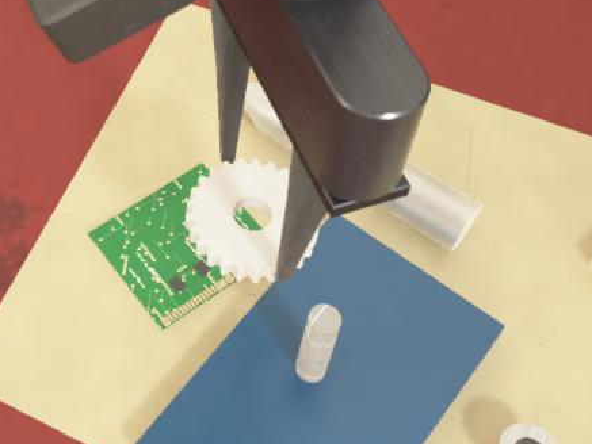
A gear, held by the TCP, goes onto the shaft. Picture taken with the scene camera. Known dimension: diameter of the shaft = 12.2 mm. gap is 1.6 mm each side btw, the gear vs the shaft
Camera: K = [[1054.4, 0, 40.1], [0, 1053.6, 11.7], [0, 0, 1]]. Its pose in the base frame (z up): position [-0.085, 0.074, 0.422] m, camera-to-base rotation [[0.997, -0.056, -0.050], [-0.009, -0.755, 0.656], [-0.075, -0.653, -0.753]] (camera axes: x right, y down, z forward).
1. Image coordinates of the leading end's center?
(251, 223)
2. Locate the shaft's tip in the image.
(325, 318)
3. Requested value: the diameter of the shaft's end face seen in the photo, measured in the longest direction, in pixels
34 px
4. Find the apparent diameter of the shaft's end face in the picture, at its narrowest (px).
29 px
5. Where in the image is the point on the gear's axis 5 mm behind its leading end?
(251, 217)
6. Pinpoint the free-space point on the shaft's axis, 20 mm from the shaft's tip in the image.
(332, 295)
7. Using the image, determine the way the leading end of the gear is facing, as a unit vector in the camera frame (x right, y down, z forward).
[0.07, 0.65, 0.75]
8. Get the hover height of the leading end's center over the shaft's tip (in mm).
10.2 mm
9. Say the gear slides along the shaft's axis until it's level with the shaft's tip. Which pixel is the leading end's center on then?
(249, 235)
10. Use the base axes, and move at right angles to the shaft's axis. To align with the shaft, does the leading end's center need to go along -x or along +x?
+x
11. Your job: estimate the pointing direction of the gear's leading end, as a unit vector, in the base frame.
[0.00, 0.00, -1.00]
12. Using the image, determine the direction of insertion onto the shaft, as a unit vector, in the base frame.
[0.00, 0.00, -1.00]
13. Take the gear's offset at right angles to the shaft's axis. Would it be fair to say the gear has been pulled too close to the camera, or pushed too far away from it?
pushed
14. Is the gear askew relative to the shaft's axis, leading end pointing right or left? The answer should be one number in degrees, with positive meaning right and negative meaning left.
0
